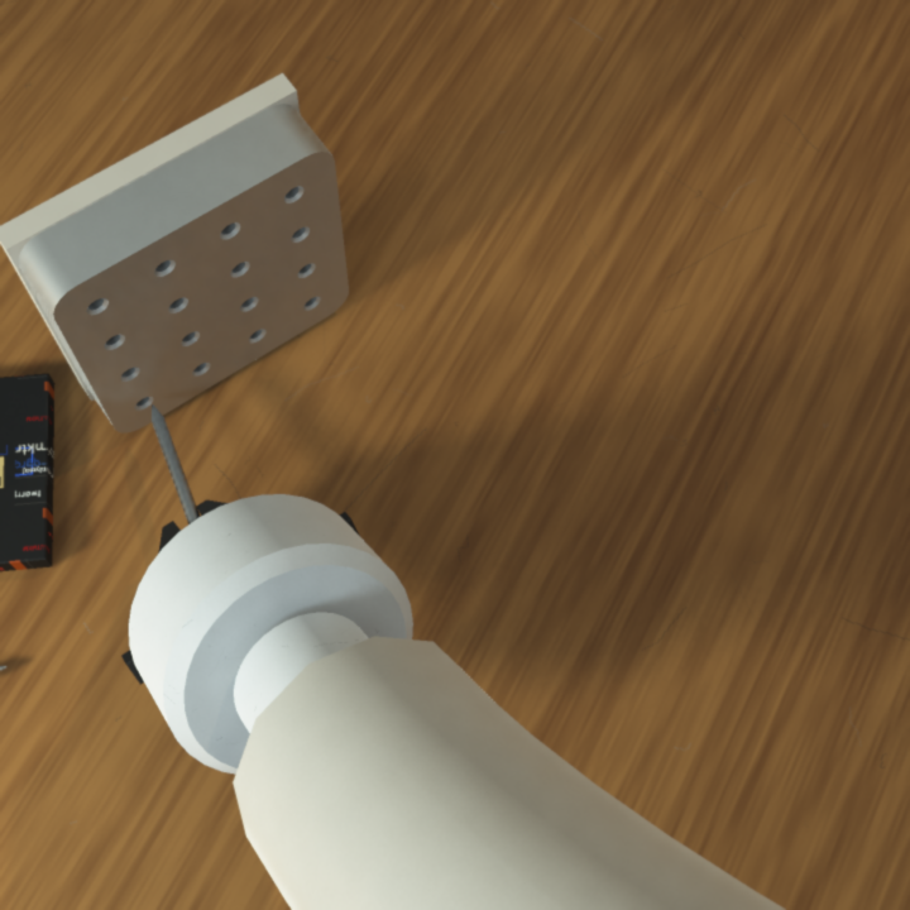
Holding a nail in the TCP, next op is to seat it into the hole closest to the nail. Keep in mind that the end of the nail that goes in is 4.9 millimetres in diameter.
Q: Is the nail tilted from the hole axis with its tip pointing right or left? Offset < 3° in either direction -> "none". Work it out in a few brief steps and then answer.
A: Tip at [152, 405]
50 mm back along its center line: [191, 511]
If it were straight, that would be at [221, 506]
The difference has a component of 27.8 px left
At about 2.78 px/mm, that's 27.8 / 2.78 = 10.0 mm
Its back end leans asin(10.0 / 50) = 12° that way, so its tip points right
Answer: Right
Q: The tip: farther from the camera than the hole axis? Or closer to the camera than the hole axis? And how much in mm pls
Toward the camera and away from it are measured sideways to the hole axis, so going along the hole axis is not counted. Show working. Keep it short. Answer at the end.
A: Tip at [152, 405], hole at [144, 403]
Gap along the axis ≈ 3.4 mm
Pushed straight in, it lands at [148, 398]
Its miss has a component of 2.0 px closer to the camera
Scale that way ≈ 1.21 px/mm
Offset = 2.0 / 1.21 = 1.7 mm
Answer: Closer, 1.7 mm
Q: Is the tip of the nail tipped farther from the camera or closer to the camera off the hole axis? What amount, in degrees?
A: Farther, 9°
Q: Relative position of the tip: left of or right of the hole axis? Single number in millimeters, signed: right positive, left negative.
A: +2.3
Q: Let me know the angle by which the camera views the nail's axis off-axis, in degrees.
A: 55°
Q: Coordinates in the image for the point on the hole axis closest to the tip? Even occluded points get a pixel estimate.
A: [148, 410]
